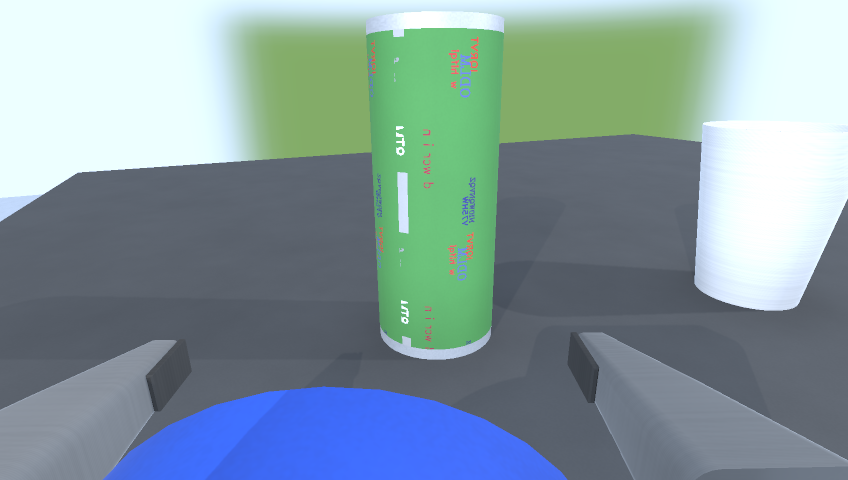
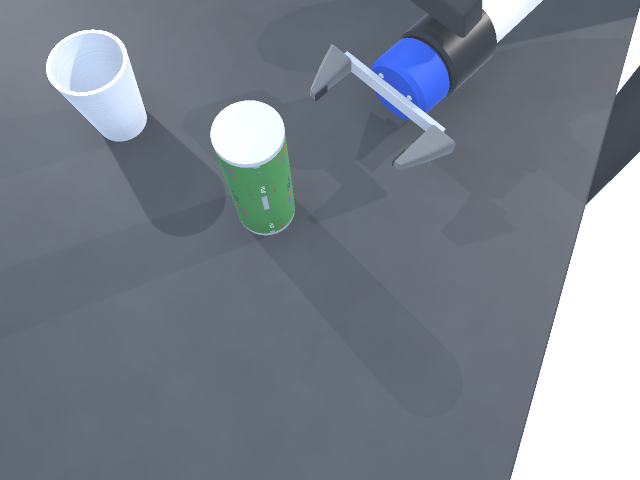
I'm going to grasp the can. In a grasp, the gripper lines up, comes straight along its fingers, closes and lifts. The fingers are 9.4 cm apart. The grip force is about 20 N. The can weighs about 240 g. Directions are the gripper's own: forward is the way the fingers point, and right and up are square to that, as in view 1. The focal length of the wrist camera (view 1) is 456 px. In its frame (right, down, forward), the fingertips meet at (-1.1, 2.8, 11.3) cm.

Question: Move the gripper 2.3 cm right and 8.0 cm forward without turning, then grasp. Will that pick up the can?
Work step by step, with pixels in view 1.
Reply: Open fingertips: (336, 244) and (563, 240)
Their height above the table: 4.9 cm
Way in: clear.
The fingers overlap it by 1.1 cm from their tips.
They meet a corner or a slope.
That's too steep for friction to hold.
Answer: No.

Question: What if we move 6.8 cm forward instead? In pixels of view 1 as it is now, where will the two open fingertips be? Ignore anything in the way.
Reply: (271, 256) and (513, 252)

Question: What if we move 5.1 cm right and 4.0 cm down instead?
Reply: (401, 476) and (738, 469)

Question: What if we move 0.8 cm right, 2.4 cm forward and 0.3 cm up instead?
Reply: (253, 300) and (569, 295)
